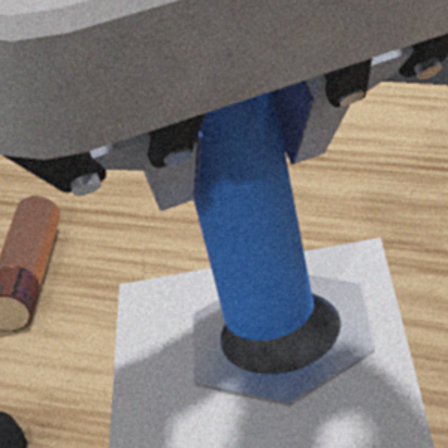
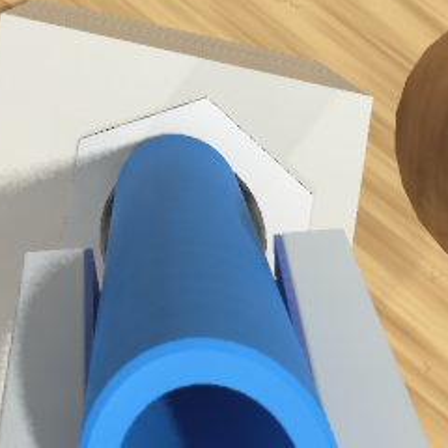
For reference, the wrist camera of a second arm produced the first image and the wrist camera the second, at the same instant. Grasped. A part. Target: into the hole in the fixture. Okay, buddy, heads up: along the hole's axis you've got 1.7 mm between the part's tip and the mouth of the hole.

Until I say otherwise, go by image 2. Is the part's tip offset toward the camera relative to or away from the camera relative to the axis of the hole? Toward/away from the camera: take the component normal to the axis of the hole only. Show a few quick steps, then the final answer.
Image 2: tip at (177, 200), hole at (182, 238)
Image 1: tip at (268, 308), hole at (280, 330)
Let g be the gap along the axis, d the offset away from image 2's camera, and s the offset to the right in image 2
s ≈ -0.1 mm
In image 2 it looks -5.3 mm out along the axis: 0.28 g + 0.96 d = -5.3
In image 1 it looks 5.2 mm out along the axis: 0.75 g - 0.64 d + 0.16 s = 5.2
Solving: g = 1.8 mm, d = -6.0 mm
Final answer: Toward
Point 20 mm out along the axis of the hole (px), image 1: (264, 257)
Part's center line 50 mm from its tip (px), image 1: (224, 111)
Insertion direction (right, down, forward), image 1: [0.11, 0.80, 0.59]
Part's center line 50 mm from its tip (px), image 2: (192, 338)
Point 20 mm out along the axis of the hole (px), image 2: (187, 286)
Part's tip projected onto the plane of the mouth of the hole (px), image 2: (177, 197)
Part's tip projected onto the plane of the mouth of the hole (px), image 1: (269, 314)
